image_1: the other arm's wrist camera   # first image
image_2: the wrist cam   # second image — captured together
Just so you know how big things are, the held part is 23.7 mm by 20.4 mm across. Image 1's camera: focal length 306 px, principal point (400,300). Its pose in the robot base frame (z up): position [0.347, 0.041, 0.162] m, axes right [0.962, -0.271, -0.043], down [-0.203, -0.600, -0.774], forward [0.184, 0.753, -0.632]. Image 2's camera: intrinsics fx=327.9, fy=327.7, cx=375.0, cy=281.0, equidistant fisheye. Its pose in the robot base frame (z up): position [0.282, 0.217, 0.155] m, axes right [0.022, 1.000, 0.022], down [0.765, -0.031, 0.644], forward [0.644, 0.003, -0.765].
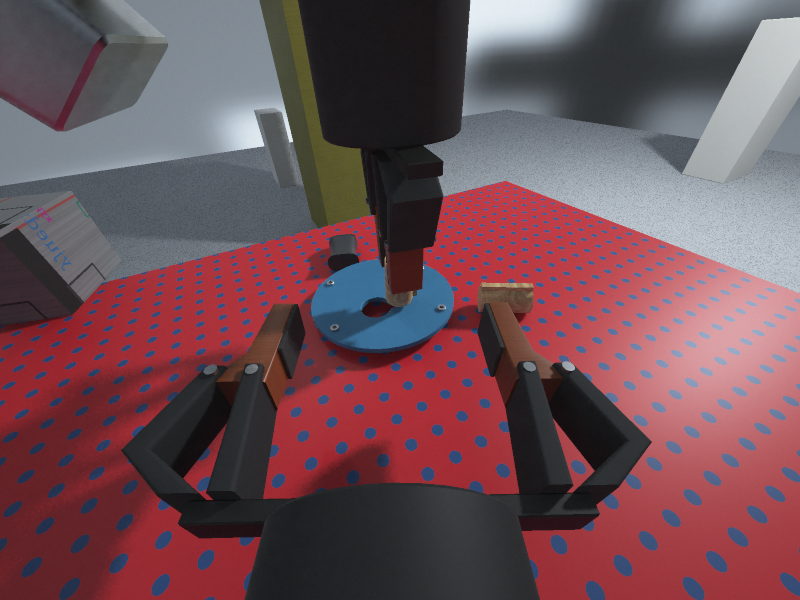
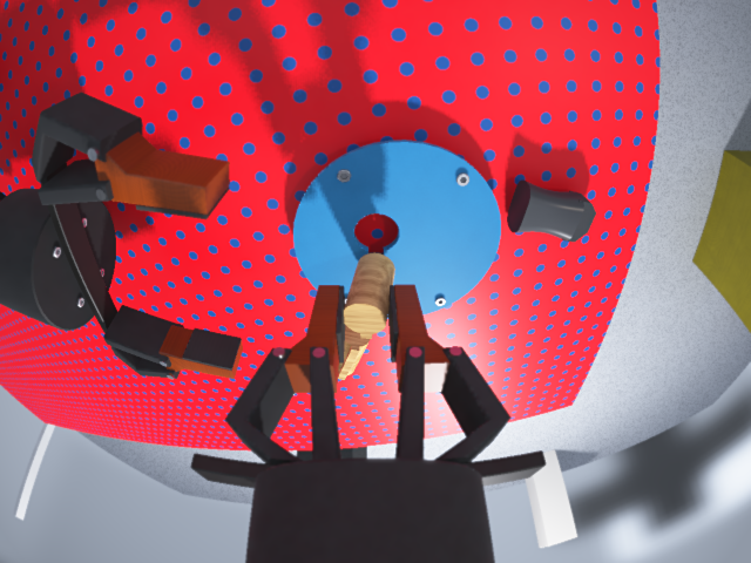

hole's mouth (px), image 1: (376,306)
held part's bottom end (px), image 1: (398,296)
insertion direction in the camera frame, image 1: [0.04, 0.77, 0.63]
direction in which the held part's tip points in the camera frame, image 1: [-0.02, 0.66, 0.75]
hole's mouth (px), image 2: (376,233)
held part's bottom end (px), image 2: (376,268)
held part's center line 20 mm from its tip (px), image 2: (370,294)
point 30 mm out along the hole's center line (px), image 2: (378,269)
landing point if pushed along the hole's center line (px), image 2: (375,262)
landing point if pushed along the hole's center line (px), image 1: (399,302)
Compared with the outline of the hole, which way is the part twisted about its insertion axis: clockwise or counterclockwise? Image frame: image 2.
It's twisted counterclockwise.
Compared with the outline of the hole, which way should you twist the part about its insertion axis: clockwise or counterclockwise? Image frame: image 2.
Twist it clockwise.
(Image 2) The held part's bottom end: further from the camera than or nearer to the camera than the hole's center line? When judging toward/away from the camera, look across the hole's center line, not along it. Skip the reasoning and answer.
further
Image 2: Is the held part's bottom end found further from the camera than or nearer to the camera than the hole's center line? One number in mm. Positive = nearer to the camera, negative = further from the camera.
-18
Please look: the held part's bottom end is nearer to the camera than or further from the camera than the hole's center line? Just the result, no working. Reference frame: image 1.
further
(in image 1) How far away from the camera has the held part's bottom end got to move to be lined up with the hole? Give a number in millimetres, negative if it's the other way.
-3
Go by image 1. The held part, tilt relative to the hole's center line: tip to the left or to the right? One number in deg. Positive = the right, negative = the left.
-3
